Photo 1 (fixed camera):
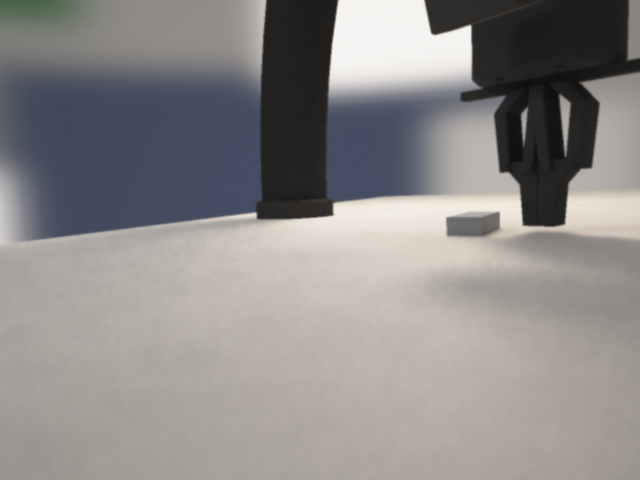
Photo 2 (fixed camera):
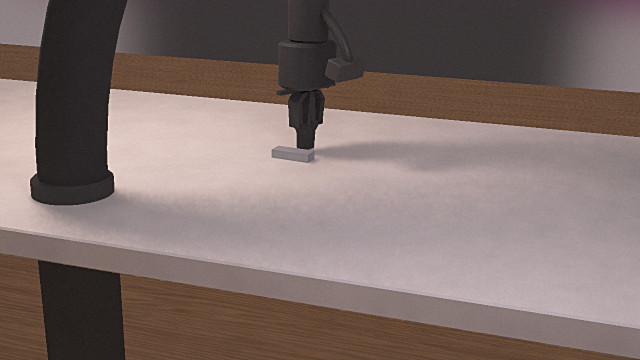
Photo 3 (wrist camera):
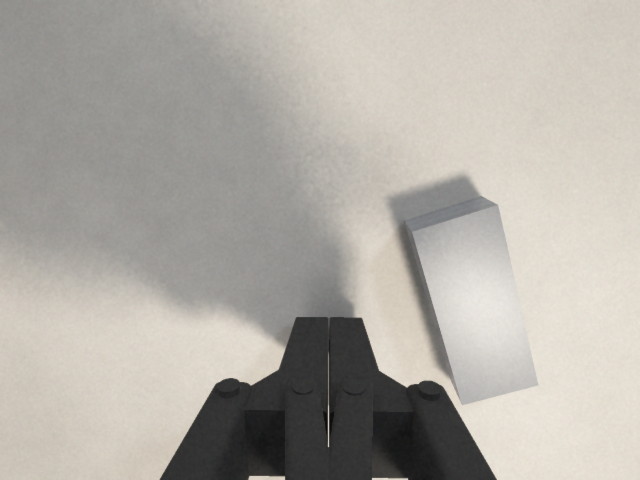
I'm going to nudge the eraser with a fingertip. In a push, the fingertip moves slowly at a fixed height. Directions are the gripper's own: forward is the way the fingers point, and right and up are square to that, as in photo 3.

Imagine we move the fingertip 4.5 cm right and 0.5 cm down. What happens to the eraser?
It slides, and turns counterclockwise by about 40° (seen from above).

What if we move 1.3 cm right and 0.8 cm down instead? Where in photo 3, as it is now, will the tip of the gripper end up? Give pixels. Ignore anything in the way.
[374, 367]
